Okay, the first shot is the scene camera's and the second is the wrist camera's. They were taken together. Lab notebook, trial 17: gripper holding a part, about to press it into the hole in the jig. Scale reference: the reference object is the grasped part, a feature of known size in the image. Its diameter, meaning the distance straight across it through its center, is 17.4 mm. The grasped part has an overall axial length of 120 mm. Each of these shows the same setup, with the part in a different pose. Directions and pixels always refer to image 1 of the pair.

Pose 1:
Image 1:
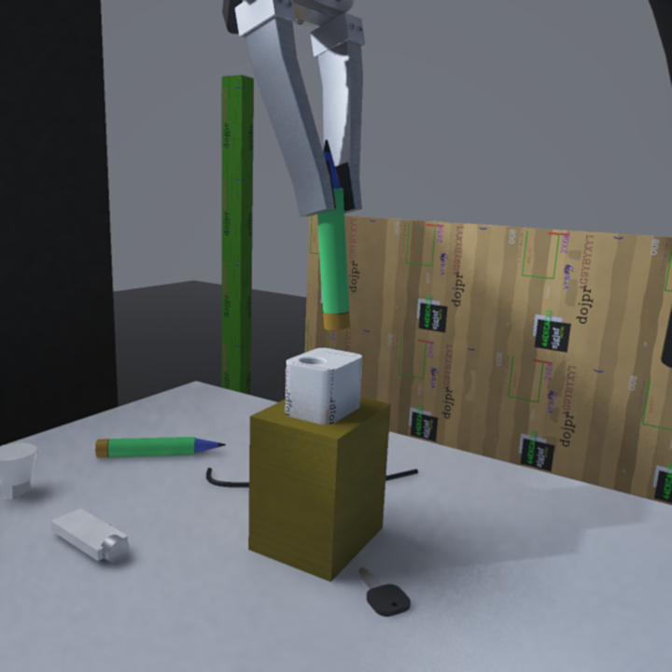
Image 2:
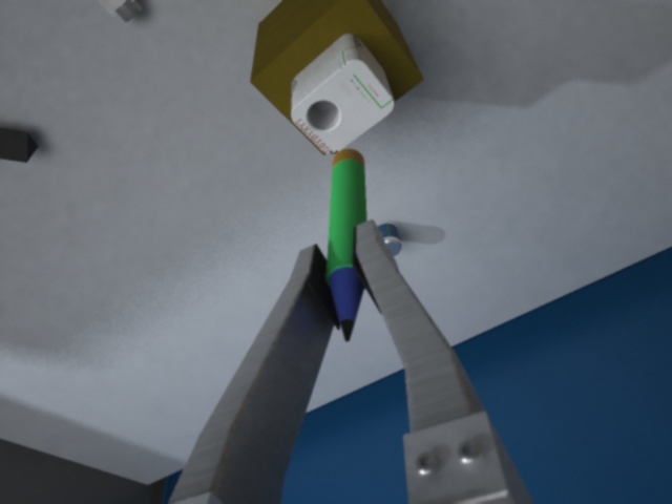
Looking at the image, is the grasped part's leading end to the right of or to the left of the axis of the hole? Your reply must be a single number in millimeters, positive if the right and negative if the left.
16
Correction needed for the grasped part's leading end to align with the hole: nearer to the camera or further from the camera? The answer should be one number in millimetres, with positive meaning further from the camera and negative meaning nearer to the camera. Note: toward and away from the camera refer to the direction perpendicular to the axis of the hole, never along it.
9
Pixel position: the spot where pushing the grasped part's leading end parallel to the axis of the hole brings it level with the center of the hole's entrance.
(335, 364)

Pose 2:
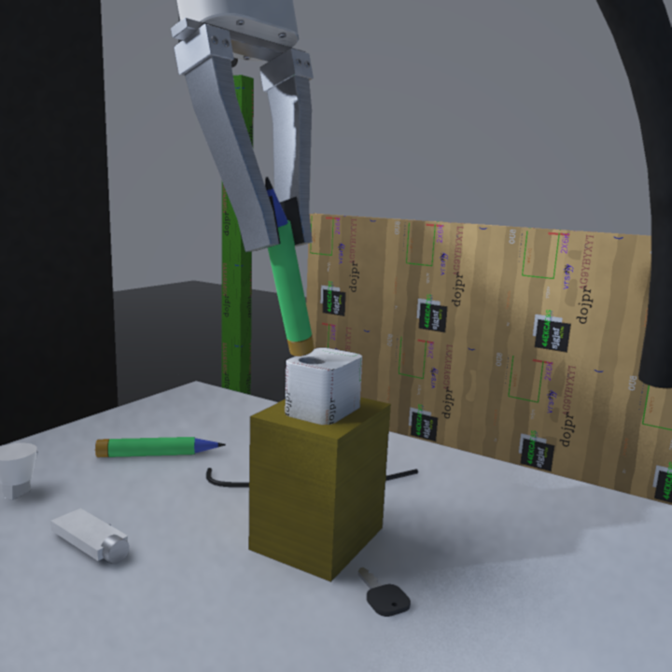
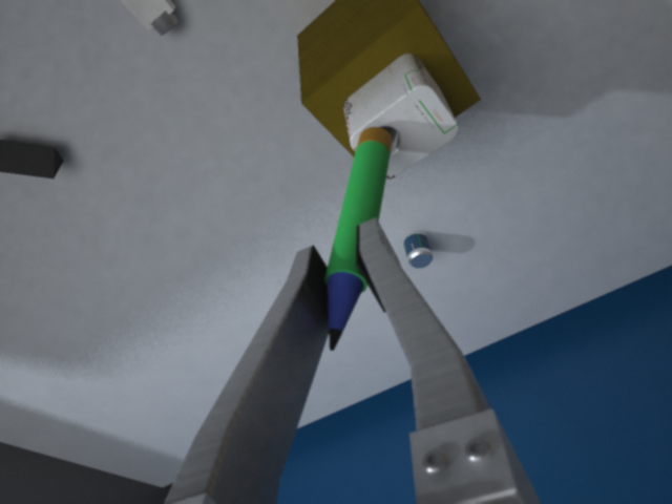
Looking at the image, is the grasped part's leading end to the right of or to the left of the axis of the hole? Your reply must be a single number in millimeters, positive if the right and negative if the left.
-7
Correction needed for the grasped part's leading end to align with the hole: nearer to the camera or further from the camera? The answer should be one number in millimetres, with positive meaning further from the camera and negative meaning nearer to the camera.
-3
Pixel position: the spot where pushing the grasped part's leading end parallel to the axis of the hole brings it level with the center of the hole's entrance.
(302, 358)
